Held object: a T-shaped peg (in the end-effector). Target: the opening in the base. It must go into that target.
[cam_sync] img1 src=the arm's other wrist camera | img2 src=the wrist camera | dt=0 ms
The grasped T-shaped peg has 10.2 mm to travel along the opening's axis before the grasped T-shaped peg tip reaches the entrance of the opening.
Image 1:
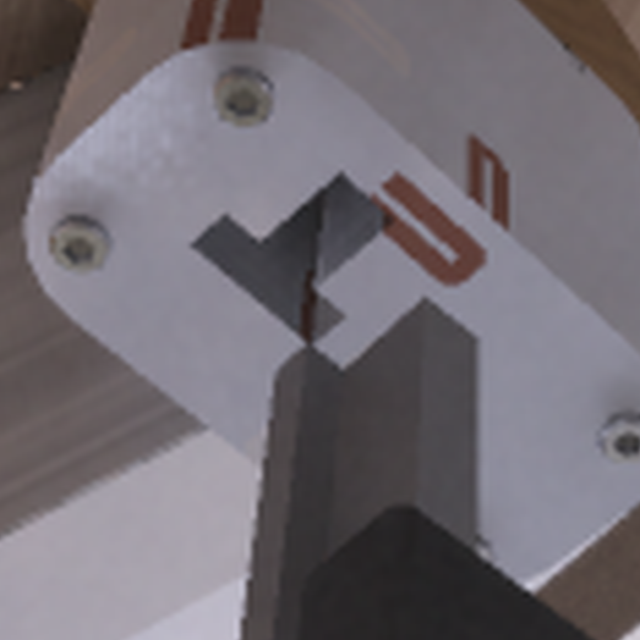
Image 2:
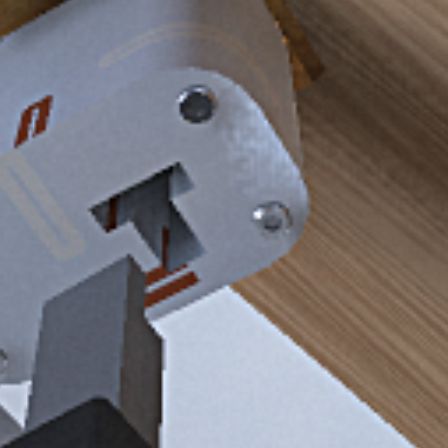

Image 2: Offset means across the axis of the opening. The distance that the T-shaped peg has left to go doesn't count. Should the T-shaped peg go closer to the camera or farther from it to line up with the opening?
Closer

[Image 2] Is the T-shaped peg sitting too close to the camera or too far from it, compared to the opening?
Too far

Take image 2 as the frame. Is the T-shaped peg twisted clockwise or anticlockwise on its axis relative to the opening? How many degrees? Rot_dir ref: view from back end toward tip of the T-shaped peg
2.9° anticlockwise
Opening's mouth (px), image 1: (308, 247)
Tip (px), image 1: (394, 368)
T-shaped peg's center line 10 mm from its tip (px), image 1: (389, 457)
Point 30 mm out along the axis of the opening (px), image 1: (275, 512)
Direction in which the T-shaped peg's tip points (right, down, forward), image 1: [-0.02, -0.56, 0.83]
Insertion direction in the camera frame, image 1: [-0.02, -0.56, 0.83]
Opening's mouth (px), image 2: (160, 224)
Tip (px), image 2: (116, 315)
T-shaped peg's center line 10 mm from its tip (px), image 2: (111, 369)
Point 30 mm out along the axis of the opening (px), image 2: (153, 386)
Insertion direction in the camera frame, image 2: [-0.02, -0.56, 0.83]
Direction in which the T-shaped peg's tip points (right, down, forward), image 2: [-0.02, -0.56, 0.83]
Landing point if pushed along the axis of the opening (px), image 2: (120, 265)
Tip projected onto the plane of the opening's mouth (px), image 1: (399, 287)
